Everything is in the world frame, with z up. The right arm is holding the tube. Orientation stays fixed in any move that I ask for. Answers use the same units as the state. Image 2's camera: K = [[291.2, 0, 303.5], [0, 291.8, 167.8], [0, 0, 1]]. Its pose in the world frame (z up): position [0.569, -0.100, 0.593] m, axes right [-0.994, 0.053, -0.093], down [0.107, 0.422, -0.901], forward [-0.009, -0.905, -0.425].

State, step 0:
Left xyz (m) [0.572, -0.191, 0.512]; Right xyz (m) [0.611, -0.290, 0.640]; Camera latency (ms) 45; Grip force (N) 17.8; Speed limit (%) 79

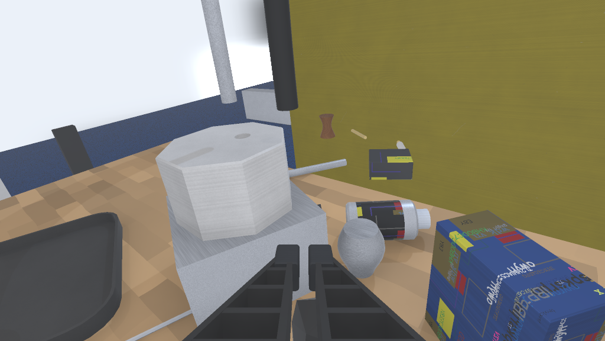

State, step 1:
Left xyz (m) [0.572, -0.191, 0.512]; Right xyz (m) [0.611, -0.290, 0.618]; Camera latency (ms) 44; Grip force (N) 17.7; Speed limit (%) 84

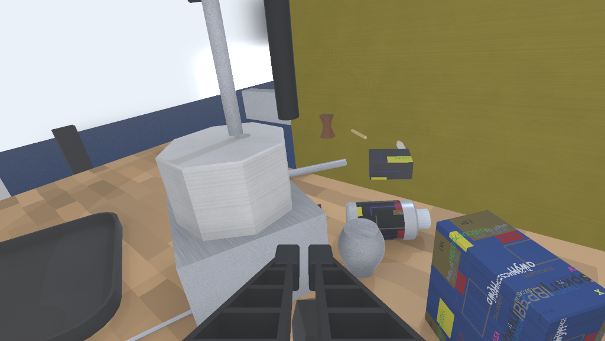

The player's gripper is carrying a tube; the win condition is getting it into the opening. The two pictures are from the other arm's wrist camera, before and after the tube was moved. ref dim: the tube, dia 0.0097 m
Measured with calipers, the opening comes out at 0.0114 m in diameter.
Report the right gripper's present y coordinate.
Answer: -0.290
